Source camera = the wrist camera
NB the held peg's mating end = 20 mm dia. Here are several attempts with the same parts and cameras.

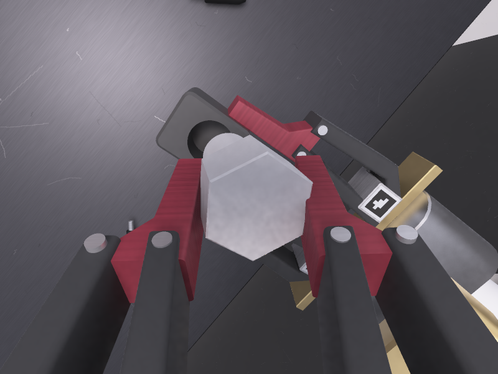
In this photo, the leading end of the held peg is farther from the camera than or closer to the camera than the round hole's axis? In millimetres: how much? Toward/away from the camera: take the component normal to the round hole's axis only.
0 mm

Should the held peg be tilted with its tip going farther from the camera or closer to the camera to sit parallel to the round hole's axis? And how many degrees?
Closer, 3 degrees

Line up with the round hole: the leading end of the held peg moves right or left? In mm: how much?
Left, 8 mm

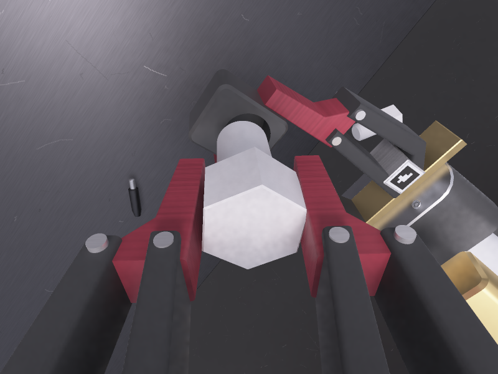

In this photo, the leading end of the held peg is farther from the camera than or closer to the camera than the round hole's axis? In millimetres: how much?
Closer, 2 mm

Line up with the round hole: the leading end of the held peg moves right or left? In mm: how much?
Right, 2 mm

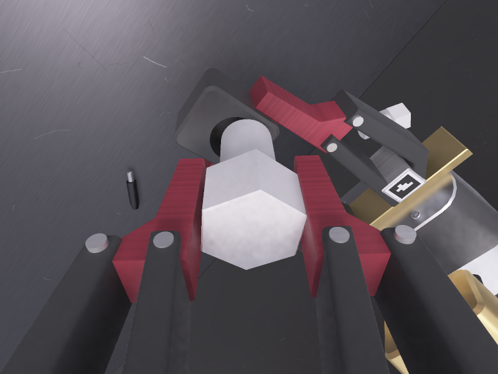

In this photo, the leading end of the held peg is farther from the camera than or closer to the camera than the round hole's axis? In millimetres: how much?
0 mm

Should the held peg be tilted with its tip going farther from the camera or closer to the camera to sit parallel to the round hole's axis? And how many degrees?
0 degrees

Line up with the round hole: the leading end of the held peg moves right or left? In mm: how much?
Left, 4 mm

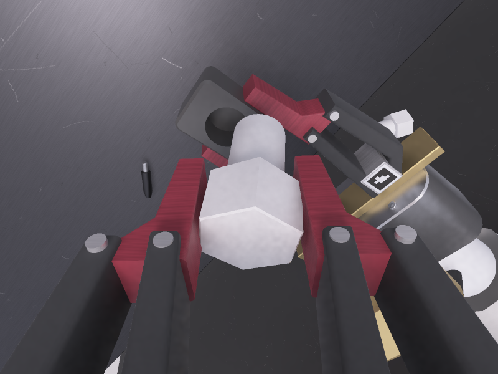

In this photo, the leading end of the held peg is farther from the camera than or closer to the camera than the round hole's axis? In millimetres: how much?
Closer, 10 mm

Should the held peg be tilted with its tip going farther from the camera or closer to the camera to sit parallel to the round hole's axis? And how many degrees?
Farther, 9 degrees

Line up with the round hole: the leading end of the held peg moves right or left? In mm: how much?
Left, 14 mm

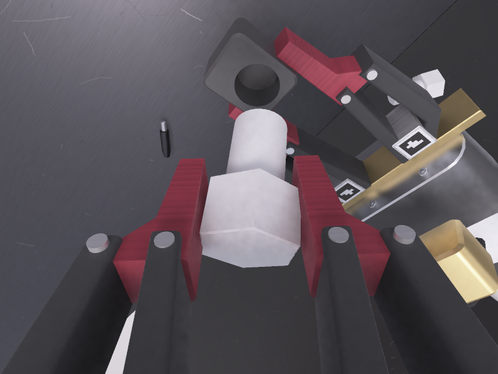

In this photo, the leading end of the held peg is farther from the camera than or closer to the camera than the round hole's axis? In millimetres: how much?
0 mm

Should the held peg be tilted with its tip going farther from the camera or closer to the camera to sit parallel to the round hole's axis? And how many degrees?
Farther, 12 degrees

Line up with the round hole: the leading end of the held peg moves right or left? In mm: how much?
Left, 2 mm

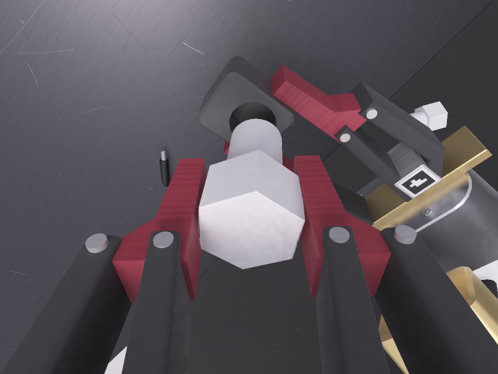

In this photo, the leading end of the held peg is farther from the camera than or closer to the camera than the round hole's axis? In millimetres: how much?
Closer, 1 mm

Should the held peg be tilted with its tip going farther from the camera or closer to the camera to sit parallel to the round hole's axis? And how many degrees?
Closer, 1 degree

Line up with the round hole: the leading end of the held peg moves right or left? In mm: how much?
Left, 2 mm
